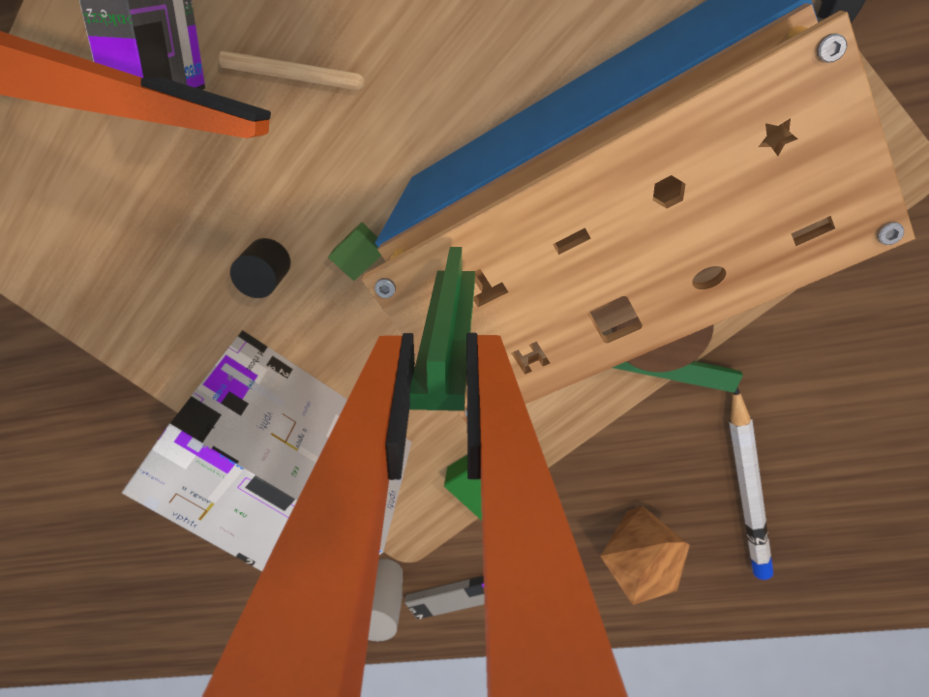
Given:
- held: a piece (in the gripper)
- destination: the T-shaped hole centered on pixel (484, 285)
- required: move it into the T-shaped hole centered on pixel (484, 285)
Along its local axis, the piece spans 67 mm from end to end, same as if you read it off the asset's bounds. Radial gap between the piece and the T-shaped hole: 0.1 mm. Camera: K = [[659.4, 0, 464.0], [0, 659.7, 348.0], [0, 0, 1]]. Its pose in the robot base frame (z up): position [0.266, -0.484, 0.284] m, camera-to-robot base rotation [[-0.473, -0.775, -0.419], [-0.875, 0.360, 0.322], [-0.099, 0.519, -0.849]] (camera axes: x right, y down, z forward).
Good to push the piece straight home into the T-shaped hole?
Not yet. Swing the piece's rear end 2 deg left and 5 deg away from the camera, pivoting on its tip. Turn it 31 deg counterclockwise, as seen from its rear end. Shift the piece 9 mm right and 10 mm away from the camera. Then push it straight in.
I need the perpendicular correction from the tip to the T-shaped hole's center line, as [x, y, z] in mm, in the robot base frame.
[-13.9, -0.5, 0.0]
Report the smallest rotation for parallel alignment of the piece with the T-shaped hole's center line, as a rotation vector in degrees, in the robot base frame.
[-5, -3, 0]
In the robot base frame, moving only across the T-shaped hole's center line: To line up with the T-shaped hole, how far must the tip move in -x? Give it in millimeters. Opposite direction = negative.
14
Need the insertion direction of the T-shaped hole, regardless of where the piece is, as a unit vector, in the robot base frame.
[0.00, 0.00, -1.00]
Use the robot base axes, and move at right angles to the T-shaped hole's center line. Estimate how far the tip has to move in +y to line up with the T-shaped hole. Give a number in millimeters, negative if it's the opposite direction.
-1
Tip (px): (456, 265)
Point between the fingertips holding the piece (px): (440, 348)
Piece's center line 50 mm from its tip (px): (443, 346)
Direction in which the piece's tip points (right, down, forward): [0.04, -0.45, 0.89]
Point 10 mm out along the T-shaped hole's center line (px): (481, 300)
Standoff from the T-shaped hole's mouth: 12 mm
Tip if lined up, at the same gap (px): (481, 304)
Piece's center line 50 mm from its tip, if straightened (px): (430, 361)
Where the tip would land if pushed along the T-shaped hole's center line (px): (460, 247)
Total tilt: 6 deg
